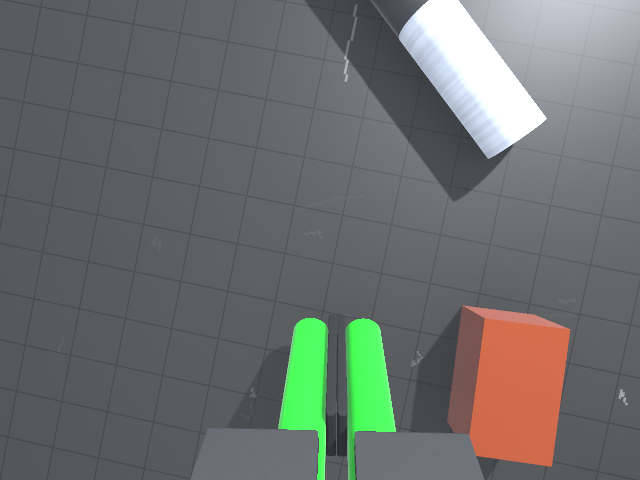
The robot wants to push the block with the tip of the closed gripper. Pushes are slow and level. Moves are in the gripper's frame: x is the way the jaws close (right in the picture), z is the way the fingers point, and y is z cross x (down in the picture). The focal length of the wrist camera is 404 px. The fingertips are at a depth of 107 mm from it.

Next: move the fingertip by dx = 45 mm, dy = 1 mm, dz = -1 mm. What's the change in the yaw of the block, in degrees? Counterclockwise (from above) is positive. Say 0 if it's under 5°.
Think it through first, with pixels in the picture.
The push goes from [336, 332] to [509, 340].
In the picture, it goes mostly right.
The center of mass is at [503, 379].
The push's line passes above the center of mass.
Pushing right, above the center of mass, turns it clockwise.
Answer: -46

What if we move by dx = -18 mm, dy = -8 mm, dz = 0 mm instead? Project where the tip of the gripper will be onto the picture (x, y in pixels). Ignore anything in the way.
[266, 306]
